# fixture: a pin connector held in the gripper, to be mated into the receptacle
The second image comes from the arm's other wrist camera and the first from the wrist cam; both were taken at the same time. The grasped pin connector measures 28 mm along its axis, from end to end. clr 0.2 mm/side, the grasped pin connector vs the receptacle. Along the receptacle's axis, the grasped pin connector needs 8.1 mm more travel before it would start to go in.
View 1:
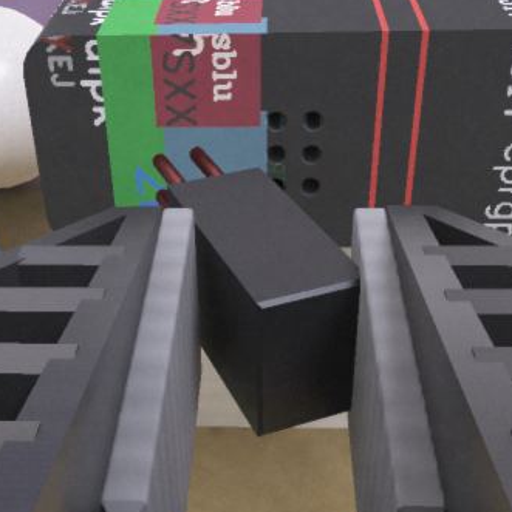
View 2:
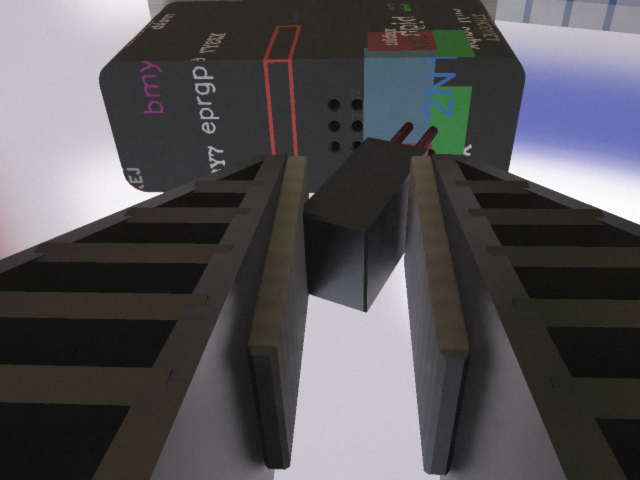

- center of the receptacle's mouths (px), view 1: (293, 155)
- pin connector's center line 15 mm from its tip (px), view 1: (240, 270)
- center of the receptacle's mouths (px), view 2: (346, 126)
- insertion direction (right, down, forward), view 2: [0.06, -0.59, 0.80]
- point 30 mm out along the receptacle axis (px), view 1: (299, 332)
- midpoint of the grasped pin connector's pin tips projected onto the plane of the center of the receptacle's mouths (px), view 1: (187, 155)
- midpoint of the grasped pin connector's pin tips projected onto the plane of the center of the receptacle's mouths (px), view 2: (415, 126)
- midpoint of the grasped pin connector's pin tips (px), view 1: (180, 192)
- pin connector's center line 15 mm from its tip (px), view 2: (378, 203)
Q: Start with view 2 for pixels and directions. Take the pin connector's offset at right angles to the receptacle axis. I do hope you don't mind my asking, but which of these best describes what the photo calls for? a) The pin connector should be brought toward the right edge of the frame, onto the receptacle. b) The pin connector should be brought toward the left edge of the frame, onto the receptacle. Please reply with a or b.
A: b
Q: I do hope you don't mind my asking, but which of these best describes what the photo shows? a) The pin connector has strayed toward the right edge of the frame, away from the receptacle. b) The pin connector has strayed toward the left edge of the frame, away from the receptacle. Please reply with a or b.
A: a
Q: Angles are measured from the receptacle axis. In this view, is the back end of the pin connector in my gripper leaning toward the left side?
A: Yes
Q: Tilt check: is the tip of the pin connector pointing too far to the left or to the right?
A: right
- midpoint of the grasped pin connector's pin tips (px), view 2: (419, 151)
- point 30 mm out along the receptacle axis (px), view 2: (340, 242)
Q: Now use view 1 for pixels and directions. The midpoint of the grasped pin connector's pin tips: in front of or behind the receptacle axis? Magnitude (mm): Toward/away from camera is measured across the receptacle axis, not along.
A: 1 mm behind
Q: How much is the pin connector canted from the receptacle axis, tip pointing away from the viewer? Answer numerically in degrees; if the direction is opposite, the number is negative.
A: 3
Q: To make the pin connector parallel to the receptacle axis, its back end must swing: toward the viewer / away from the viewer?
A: away
